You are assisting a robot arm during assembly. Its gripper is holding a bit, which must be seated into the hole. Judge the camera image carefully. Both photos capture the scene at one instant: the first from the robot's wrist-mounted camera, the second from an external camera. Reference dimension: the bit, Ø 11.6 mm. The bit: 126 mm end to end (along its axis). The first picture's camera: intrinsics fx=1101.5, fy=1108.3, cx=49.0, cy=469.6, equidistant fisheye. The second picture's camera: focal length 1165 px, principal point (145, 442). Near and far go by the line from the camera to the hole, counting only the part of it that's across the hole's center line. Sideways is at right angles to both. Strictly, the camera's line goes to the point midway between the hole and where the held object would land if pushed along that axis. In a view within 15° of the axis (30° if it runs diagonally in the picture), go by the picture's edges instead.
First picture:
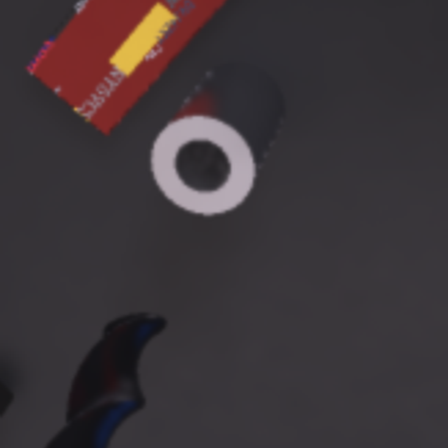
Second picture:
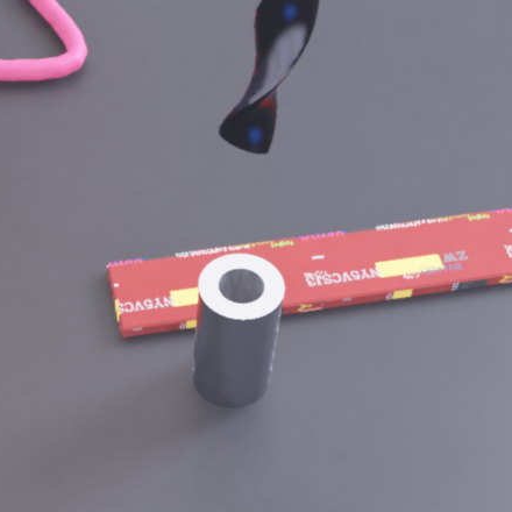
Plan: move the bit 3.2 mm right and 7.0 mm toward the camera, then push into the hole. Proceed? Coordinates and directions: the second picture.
No. That move goes the wrong way. Tilt the bit's rear end 10° left, pivoting on its leading end. Move the bit 3.2 mm right and 7.0 mm away from the camera. Then slide it straight in.
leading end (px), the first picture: (134, 328)
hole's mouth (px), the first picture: (202, 166)
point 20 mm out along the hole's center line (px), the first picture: (178, 205)
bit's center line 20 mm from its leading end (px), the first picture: (113, 381)
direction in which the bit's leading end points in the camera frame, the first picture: [0.22, -0.51, 0.83]
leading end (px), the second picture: (243, 141)
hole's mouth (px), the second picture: (241, 285)
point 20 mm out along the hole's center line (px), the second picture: (247, 230)
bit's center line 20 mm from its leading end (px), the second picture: (269, 64)
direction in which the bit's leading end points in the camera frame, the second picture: [-0.19, 0.55, 0.82]
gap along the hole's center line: 53.6 mm
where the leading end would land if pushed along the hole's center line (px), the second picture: (226, 305)
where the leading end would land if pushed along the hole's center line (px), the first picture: (207, 200)
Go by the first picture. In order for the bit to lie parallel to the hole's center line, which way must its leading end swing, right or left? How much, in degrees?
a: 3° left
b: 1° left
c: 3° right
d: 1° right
c
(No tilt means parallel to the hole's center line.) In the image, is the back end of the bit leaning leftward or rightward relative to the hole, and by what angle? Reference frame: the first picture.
Rightward, 3°
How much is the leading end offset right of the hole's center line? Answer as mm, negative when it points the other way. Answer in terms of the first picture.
4.5
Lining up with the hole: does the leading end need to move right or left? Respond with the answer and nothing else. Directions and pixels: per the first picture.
left
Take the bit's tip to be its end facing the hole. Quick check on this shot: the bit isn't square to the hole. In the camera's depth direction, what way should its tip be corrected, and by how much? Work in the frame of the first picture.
Toward the camera, 10°
